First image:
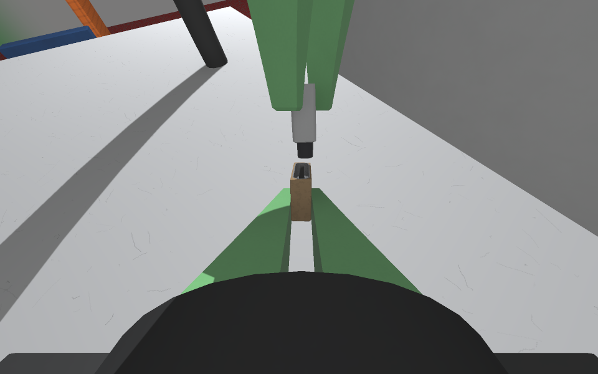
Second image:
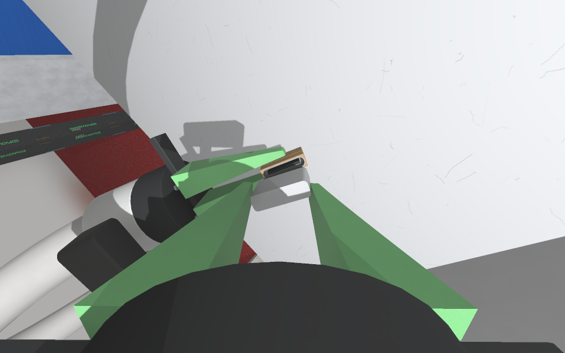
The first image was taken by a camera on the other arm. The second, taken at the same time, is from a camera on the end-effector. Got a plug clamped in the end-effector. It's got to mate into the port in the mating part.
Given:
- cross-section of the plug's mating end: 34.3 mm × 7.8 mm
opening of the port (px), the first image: (301, 169)
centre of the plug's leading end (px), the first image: (306, 150)
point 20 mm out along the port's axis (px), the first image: (301, 134)
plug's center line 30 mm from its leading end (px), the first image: (304, 91)
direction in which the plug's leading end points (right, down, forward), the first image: [0.04, 0.92, 0.40]
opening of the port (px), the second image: (283, 168)
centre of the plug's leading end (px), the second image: (284, 176)
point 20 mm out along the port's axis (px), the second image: (283, 177)
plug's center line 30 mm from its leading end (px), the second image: (280, 194)
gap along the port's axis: 11.6 mm
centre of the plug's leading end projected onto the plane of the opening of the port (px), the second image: (284, 171)
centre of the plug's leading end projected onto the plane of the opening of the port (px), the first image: (306, 170)
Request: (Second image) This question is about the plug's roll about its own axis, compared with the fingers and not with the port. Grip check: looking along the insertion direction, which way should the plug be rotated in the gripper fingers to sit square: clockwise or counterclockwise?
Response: Clockwise
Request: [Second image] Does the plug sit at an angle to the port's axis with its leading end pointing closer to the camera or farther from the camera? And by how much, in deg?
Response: farther, 1°
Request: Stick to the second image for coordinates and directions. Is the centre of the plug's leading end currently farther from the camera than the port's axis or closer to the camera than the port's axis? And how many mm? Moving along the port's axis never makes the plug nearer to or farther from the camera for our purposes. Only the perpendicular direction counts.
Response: farther, 2.6 mm
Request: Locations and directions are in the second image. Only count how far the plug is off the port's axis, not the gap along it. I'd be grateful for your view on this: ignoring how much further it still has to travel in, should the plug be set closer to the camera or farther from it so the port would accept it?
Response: closer
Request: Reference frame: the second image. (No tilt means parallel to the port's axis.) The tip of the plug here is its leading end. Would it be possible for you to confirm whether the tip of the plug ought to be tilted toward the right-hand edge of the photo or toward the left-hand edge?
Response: It ought to be tilted toward the left-hand edge.
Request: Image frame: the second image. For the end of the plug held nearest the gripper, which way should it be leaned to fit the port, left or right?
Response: right
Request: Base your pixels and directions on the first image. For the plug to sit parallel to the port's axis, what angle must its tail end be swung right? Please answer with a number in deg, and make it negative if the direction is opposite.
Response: 3
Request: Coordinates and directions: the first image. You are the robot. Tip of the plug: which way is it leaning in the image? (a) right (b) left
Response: a
